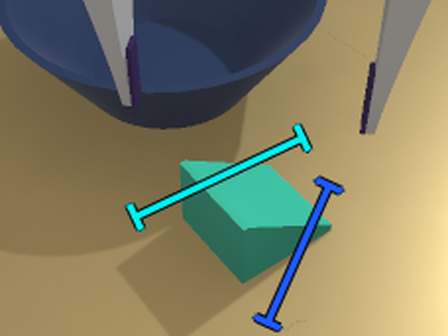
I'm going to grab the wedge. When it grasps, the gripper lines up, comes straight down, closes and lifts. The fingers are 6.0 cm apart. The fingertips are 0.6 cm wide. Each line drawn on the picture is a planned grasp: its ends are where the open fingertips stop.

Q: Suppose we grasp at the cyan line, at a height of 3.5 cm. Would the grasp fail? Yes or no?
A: Yes
